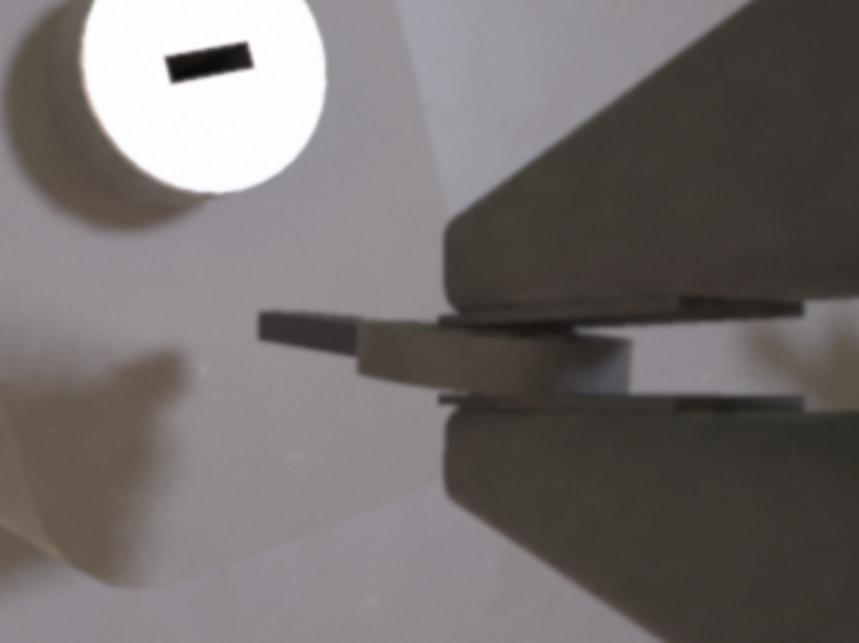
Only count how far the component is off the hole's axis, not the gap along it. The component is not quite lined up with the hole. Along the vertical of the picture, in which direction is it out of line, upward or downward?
Downward
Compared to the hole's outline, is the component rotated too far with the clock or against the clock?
with
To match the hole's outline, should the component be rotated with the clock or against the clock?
against
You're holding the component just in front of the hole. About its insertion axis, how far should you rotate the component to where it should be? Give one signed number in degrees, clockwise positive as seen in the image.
-16°
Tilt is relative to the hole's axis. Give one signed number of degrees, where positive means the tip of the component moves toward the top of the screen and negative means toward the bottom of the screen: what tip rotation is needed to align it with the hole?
-5
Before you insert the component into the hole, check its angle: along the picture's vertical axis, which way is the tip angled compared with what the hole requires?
Up
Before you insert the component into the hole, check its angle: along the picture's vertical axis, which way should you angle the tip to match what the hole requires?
Down
